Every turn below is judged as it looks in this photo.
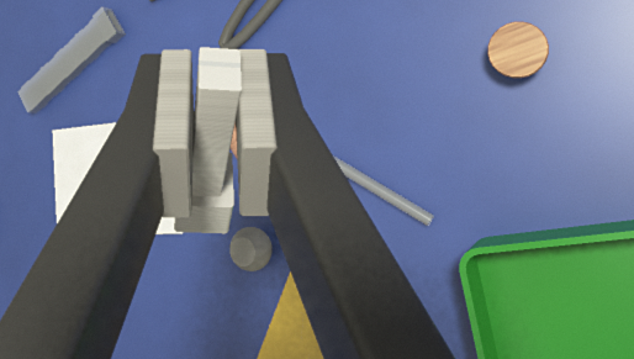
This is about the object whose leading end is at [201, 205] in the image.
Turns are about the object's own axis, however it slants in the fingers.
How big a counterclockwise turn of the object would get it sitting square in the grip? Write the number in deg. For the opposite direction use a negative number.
0
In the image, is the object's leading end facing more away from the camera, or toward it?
away
